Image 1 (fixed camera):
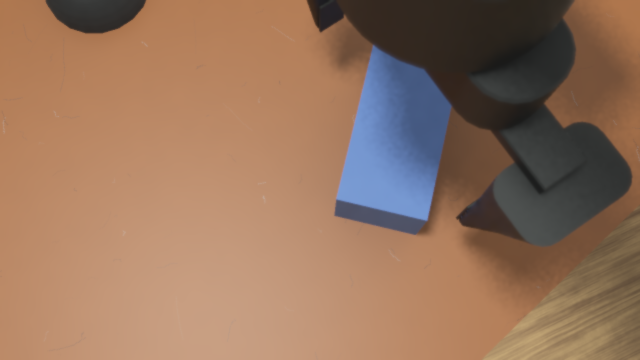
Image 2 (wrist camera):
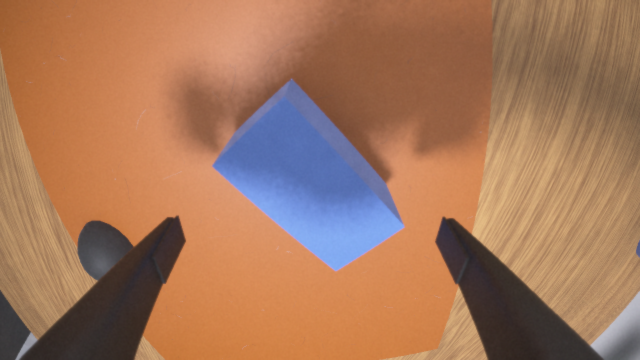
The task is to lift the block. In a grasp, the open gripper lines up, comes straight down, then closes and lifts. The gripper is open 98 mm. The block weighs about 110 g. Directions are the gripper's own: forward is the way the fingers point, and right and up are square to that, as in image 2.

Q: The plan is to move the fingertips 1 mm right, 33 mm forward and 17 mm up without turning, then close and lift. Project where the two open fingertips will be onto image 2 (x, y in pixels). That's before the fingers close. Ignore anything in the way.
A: (203, 152) and (422, 153)

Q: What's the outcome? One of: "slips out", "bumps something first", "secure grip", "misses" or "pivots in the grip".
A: secure grip
